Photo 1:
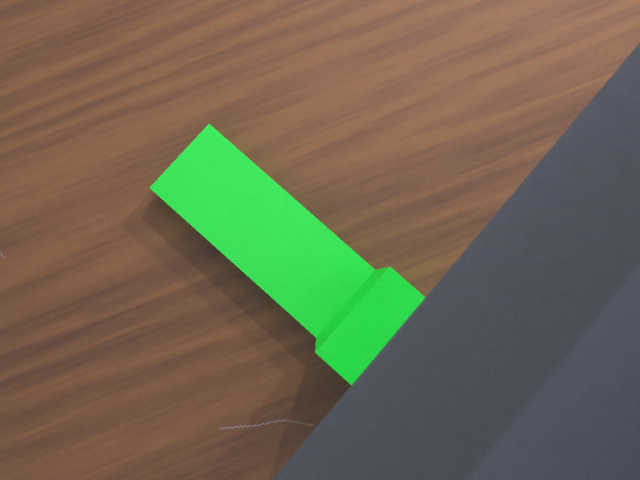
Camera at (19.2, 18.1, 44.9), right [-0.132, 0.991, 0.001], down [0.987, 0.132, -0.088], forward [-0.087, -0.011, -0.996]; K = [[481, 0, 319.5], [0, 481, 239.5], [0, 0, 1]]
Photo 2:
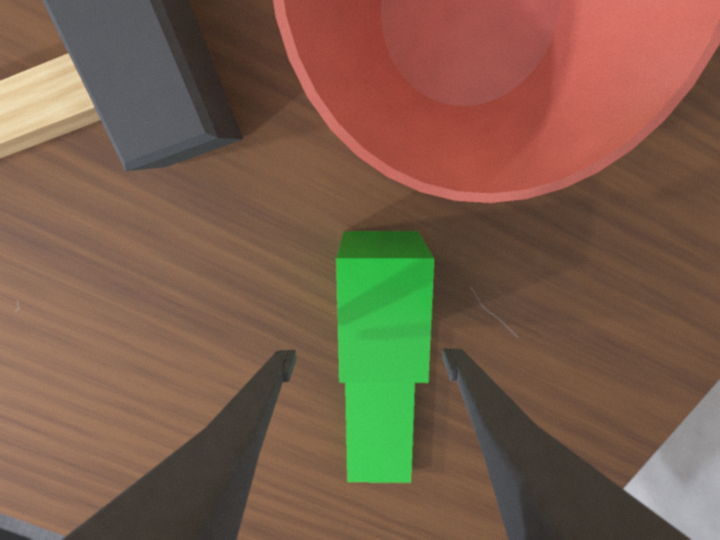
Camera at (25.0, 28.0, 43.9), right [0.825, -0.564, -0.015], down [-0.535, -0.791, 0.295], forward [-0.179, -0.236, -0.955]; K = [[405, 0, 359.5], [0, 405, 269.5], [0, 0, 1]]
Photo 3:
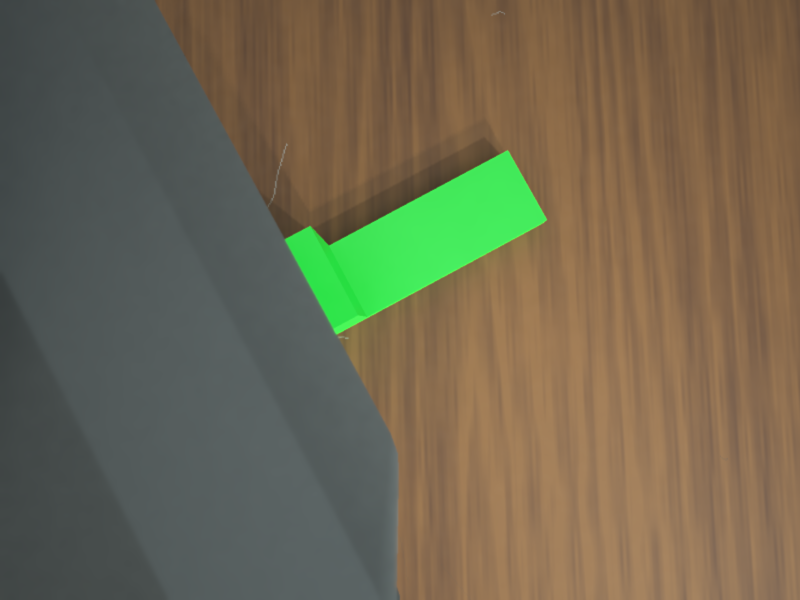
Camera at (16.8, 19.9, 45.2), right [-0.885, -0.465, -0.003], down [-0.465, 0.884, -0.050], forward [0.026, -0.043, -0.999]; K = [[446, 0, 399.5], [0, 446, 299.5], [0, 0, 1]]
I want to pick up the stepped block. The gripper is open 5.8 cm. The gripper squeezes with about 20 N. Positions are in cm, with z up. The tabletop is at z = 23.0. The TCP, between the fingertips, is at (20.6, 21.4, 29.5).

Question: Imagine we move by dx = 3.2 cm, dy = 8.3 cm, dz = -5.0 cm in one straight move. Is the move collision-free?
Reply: No.

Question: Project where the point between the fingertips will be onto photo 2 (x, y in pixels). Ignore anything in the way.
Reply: (325, 127)

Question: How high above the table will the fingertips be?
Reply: 1.5 cm
